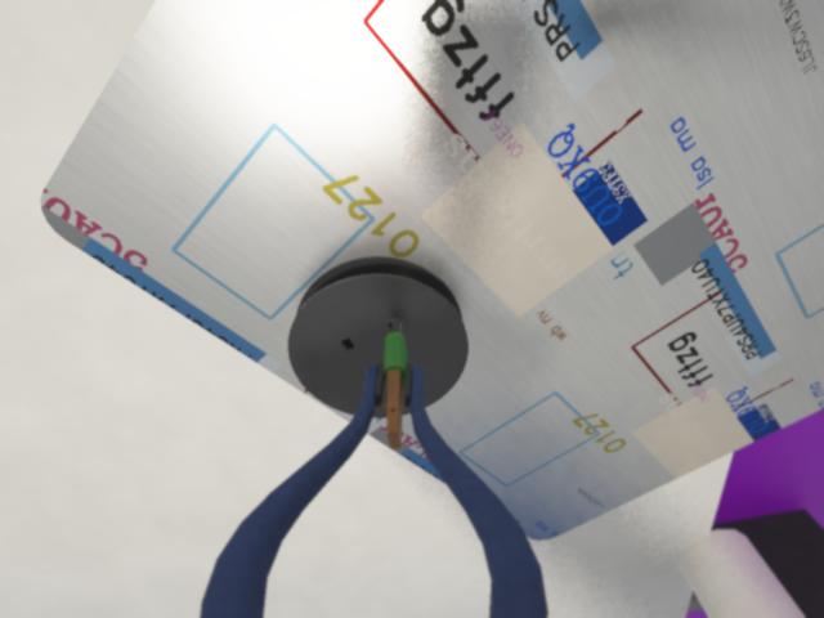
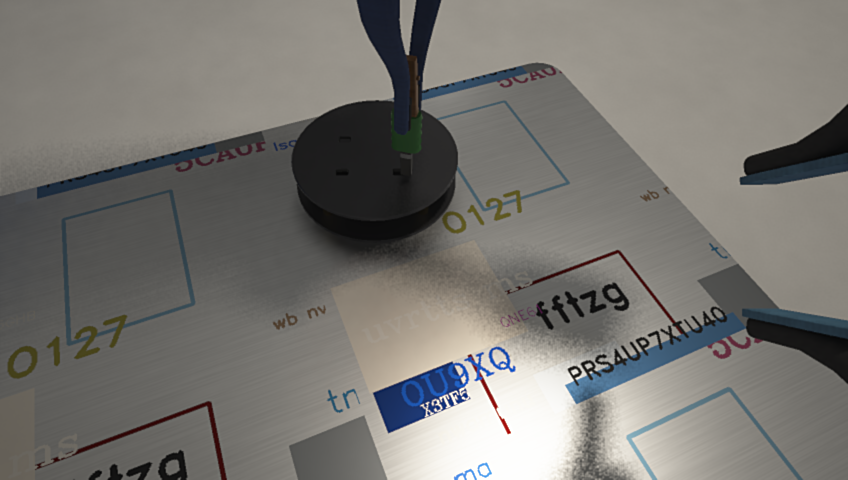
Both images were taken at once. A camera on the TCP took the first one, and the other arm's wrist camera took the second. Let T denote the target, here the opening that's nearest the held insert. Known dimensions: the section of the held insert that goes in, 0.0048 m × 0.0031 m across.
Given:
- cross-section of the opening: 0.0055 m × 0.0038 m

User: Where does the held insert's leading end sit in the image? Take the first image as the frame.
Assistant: x=396, y=322
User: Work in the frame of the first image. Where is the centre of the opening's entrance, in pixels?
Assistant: x=394, y=327
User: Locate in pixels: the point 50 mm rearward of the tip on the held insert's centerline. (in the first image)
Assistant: x=394, y=420
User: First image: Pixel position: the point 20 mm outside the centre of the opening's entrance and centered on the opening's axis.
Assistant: x=395, y=359
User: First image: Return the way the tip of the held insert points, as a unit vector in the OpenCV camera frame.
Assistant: [-0.02, -0.54, 0.84]
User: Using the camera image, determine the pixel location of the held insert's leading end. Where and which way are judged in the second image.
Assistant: x=406, y=172
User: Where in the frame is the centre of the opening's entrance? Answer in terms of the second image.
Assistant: x=398, y=172
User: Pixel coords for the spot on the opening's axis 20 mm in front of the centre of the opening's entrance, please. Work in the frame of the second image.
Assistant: x=398, y=138
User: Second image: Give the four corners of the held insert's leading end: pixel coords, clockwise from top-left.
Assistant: x=401, y=169, x=412, y=171, x=410, y=176, x=400, y=174
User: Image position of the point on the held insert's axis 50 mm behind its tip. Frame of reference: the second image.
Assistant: x=406, y=74
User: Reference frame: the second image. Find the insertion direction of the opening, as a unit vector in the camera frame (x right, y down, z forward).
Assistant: [-0.03, 0.59, 0.80]
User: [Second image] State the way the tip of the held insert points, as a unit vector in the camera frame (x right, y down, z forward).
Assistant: [-0.03, 0.62, 0.79]
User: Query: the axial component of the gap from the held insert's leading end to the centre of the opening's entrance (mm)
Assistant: 1.9 mm
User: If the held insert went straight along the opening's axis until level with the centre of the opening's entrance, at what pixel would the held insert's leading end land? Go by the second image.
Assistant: x=406, y=175
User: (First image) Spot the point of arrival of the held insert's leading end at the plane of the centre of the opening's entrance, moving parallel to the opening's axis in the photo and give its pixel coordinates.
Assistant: x=396, y=319
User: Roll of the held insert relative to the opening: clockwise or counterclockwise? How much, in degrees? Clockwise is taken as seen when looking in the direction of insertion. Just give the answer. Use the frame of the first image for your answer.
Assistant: clockwise, 15 deg
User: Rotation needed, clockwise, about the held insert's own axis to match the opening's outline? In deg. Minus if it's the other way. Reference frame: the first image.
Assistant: -15
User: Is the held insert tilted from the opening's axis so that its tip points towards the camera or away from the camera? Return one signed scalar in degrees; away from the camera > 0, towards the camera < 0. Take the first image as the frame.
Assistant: 0
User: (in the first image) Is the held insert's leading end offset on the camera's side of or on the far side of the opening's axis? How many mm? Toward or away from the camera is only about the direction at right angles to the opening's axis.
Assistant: camera's side, 4.0 mm
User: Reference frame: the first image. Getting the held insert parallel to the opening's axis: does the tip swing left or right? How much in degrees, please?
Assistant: left, 1 deg
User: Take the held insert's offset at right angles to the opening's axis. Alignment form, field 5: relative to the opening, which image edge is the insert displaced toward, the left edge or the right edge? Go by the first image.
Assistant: Right edge
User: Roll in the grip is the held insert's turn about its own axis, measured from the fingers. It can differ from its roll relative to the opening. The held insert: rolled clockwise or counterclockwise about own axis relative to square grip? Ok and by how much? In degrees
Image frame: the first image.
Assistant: counterclockwise, 6 deg
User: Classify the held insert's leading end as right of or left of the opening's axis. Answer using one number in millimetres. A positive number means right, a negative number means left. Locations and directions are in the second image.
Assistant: 3.4
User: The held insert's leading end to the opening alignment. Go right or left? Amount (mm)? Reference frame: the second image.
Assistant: left, 3.4 mm
